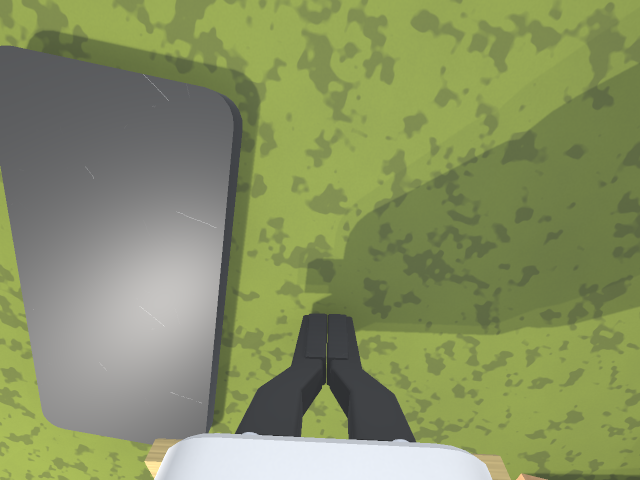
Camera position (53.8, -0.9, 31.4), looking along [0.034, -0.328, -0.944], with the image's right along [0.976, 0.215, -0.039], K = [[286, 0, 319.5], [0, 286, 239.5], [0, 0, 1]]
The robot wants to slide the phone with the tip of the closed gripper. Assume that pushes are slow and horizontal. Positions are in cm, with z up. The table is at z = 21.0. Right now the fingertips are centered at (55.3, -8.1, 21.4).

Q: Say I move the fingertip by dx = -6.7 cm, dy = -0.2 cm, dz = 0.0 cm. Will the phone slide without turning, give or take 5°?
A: Yes.
